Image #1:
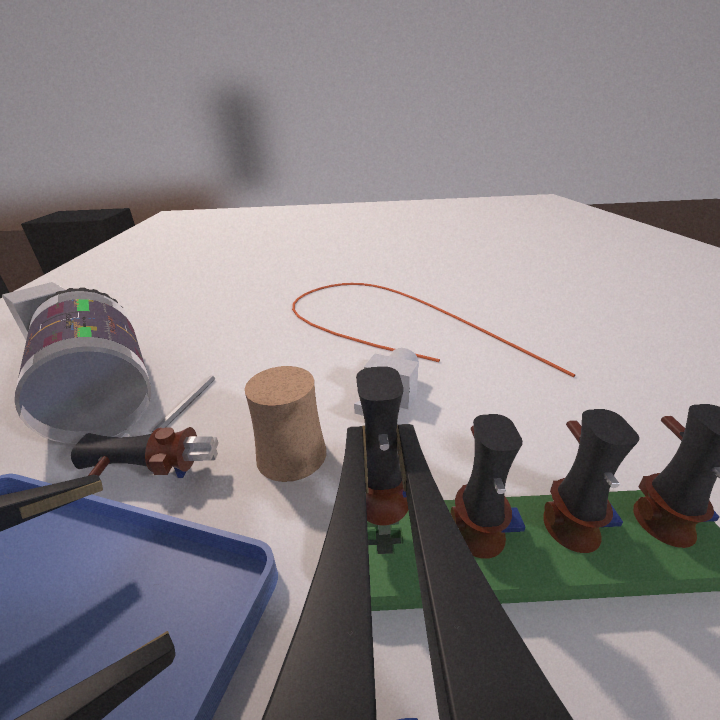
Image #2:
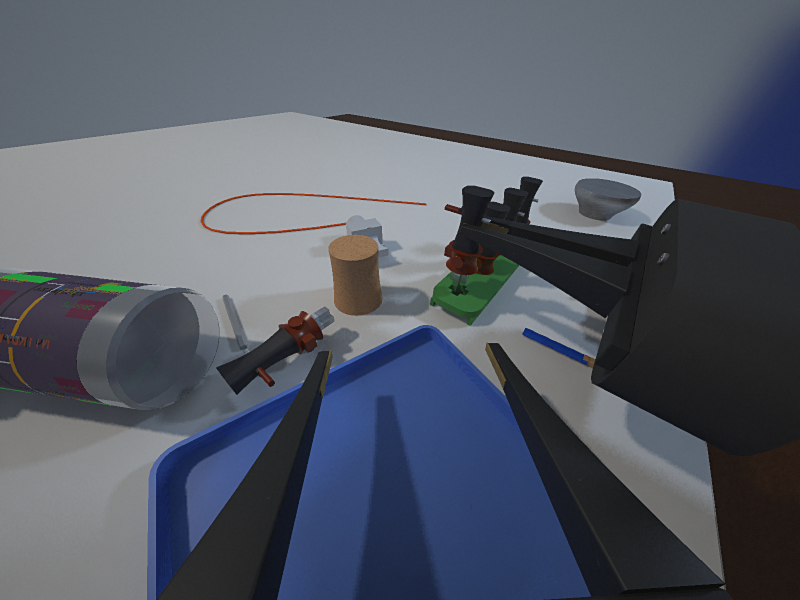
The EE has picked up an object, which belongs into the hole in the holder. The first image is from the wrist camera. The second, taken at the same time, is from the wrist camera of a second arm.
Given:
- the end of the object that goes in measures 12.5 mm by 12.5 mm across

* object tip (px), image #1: (382, 521)
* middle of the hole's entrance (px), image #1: (383, 536)
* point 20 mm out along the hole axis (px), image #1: (383, 503)
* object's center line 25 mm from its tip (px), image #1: (381, 477)
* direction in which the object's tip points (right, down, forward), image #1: [0.04, 0.85, 0.52]
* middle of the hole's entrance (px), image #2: (458, 289)
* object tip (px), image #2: (458, 280)
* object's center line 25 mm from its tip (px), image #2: (464, 252)
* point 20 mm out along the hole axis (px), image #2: (463, 268)
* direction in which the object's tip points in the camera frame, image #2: [-0.03, 0.74, 0.68]
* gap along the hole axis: 8 mm
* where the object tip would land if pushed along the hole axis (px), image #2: (456, 288)
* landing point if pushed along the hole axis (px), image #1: (382, 533)
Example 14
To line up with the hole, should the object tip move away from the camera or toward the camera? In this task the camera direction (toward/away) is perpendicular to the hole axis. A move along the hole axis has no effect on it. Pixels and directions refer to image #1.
toward
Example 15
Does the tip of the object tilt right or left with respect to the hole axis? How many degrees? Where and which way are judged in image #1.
1° right
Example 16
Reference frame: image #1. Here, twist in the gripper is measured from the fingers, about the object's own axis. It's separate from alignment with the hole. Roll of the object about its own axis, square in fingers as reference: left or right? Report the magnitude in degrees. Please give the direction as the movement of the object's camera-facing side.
3° right
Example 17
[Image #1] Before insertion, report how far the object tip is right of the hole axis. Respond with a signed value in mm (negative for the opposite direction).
0
